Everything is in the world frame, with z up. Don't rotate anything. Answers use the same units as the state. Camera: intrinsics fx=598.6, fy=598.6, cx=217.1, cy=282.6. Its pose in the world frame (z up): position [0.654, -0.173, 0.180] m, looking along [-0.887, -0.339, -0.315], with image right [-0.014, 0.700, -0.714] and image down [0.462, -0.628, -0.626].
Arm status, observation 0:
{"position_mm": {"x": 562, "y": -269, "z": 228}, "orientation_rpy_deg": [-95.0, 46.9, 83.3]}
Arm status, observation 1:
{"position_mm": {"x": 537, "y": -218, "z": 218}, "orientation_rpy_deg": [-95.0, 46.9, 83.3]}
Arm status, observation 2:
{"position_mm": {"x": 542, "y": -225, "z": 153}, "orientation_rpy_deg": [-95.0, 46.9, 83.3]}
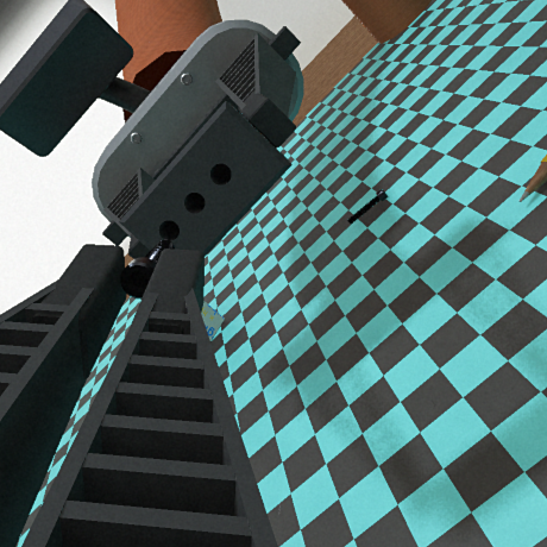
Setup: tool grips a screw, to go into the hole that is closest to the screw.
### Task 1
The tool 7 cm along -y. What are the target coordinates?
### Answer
{"x": 542, "y": -295, "z": 153}

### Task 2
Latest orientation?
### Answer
[-95.0, 46.9, 83.3]

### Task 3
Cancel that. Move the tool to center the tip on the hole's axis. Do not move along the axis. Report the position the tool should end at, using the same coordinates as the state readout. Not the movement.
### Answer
{"x": 542, "y": -228, "z": 156}
